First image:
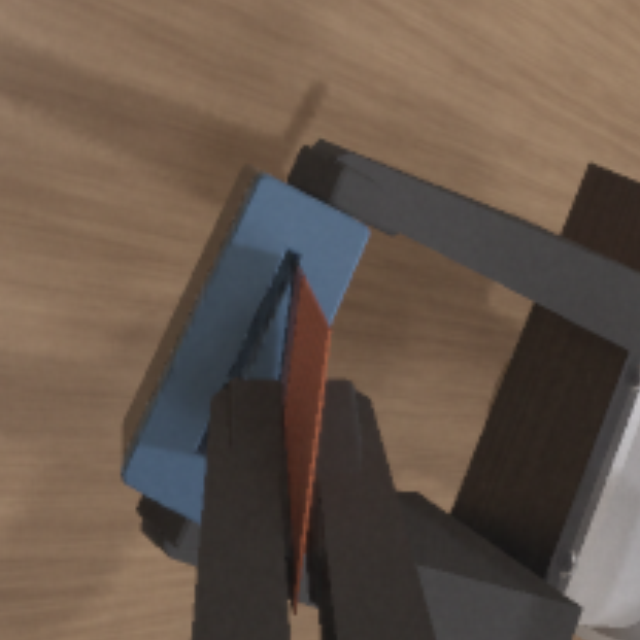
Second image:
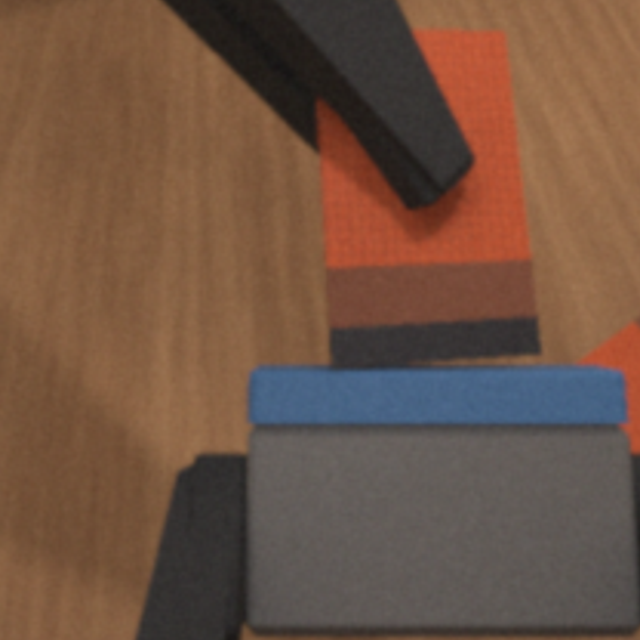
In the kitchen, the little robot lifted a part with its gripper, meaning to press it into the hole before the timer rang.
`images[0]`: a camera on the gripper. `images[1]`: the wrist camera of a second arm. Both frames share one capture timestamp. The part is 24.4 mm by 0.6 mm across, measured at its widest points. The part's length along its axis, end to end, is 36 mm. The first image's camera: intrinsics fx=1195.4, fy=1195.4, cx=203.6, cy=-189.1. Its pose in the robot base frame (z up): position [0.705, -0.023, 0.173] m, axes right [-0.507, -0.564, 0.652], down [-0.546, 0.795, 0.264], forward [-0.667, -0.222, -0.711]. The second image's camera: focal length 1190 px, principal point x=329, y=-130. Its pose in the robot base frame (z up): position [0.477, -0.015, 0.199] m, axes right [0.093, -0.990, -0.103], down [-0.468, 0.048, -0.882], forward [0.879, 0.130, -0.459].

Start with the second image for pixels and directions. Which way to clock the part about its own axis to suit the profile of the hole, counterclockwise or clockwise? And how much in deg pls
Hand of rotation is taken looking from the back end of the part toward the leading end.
18 degrees clockwise

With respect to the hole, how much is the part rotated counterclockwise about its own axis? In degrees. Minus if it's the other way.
18

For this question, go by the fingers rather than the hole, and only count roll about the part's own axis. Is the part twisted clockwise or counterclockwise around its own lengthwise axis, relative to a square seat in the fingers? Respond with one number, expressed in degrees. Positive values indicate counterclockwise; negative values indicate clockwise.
-8

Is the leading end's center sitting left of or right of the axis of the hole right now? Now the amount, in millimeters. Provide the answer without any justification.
1 mm right

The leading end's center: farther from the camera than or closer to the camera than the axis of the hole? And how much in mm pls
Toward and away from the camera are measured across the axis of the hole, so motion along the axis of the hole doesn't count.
4 mm closer
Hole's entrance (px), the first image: x=248, y=351
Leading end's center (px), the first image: x=282, y=364
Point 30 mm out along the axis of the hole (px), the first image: x=278, y=415
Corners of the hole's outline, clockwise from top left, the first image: x=287, y=249, x=299, y=255, x=209, y=458, x=196, y=451
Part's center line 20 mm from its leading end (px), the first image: x=296, y=415
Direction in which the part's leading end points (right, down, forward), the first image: [-0.01, 0.19, 0.98]
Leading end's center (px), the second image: x=439, y=361
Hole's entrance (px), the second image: x=431, y=367
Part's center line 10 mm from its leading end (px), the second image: x=431, y=263
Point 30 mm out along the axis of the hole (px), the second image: x=423, y=93
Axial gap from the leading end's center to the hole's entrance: 1 mm
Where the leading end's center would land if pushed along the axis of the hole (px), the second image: x=439, y=369
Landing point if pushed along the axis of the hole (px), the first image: x=281, y=363

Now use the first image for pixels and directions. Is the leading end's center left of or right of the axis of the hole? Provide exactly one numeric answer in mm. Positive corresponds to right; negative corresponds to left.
4

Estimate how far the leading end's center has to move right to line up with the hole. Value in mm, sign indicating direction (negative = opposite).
-4

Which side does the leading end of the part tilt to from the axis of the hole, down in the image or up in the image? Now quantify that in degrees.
2 degrees up

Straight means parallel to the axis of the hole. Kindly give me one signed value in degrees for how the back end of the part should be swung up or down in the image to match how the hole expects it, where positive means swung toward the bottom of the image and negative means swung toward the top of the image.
-2°
